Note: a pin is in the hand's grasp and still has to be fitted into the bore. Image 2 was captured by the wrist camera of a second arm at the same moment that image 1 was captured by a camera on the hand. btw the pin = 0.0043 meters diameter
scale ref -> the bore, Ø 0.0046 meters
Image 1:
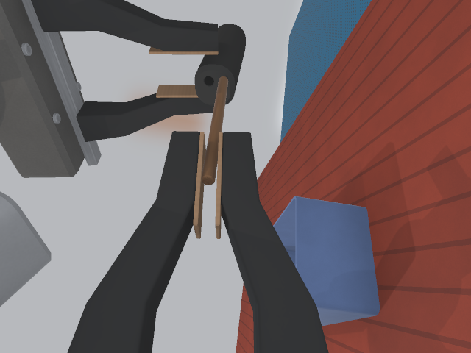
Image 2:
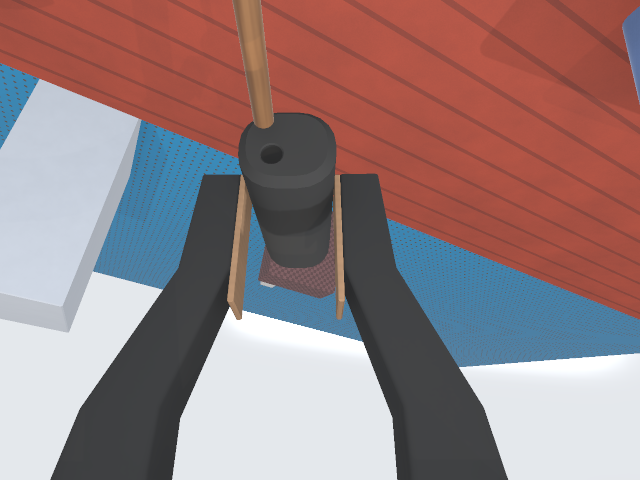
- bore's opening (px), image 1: [209, 81]
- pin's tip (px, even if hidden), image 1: [223, 80]
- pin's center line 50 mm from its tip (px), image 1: [212, 151]
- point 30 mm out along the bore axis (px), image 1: [195, 116]
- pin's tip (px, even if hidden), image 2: [264, 121]
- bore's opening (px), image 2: [271, 153]
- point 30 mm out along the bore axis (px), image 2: [250, 37]
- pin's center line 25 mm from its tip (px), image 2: [248, 15]
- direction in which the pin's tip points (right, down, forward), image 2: [-0.02, 0.42, 0.91]
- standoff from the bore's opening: 1.3 mm
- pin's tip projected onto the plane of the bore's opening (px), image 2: [264, 125]
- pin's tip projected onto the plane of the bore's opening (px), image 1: [224, 79]
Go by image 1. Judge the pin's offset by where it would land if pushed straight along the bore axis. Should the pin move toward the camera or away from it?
away
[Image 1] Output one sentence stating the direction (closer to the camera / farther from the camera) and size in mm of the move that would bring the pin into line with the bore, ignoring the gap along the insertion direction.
Move it 3.9 mm farther from the camera.
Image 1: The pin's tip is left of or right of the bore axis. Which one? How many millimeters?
right, 6.1 mm
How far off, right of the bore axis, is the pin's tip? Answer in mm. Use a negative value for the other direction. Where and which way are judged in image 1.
6.1
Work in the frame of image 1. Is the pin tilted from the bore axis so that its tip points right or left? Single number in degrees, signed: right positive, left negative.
-4
